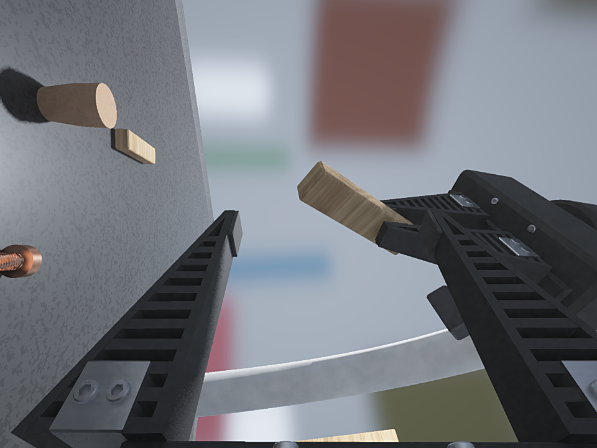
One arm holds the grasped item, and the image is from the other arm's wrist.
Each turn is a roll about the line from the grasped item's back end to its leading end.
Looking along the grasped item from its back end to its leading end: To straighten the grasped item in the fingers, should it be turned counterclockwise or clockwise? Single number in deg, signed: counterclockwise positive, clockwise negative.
-5

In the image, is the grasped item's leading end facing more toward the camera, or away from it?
Toward
